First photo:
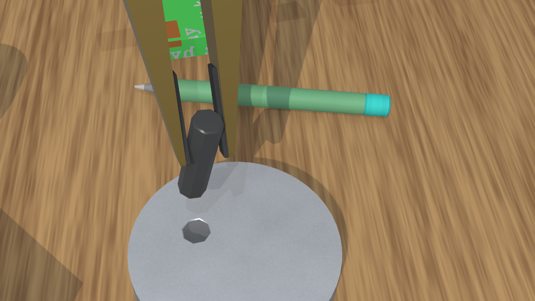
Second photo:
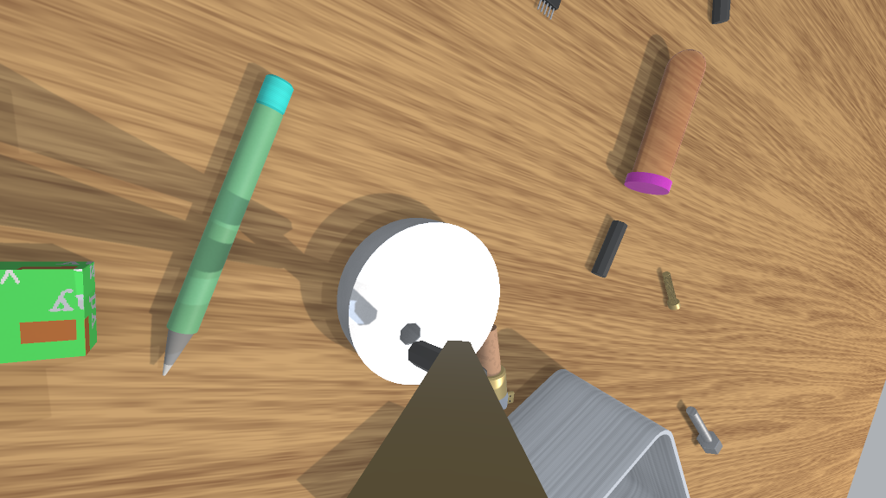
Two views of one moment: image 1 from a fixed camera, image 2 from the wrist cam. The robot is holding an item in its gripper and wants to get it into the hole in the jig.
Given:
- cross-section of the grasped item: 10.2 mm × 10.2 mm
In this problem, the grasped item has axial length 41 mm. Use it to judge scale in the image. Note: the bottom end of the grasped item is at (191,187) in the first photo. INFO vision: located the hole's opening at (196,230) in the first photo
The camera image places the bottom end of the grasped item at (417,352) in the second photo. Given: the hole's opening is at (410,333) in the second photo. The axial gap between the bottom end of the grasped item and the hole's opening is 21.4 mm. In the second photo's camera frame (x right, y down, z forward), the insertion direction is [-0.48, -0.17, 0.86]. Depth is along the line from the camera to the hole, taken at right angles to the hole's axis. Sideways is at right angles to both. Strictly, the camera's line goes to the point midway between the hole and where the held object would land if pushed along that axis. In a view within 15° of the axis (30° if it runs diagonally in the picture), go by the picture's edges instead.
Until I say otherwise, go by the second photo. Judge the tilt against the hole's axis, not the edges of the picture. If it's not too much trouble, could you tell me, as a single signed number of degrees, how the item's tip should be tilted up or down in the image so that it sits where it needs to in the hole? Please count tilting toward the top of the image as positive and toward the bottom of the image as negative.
+10°
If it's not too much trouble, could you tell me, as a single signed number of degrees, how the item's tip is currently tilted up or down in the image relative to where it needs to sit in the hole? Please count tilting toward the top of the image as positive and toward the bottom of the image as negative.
-10°
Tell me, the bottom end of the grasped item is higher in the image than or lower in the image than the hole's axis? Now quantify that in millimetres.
lower, 3.9 mm
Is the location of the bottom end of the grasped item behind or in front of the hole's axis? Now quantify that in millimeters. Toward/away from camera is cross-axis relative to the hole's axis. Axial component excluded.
in front, 4.6 mm
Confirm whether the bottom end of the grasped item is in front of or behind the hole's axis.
in front
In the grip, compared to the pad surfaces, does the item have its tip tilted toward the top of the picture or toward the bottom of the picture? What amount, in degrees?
down, 8°
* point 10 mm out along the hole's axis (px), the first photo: (195,217)
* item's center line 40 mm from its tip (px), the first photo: (207,122)
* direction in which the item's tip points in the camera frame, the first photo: [-0.22, 0.58, 0.78]
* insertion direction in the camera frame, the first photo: [-0.04, 0.62, 0.78]
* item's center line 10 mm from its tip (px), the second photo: (429,358)
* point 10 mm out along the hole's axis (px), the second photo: (419,341)
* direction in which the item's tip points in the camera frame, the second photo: [-0.55, -0.01, 0.83]
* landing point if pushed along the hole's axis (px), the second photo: (399,334)
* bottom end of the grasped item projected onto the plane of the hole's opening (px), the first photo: (194,218)
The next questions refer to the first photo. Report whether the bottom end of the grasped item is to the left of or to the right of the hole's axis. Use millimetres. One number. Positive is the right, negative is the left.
-0.3
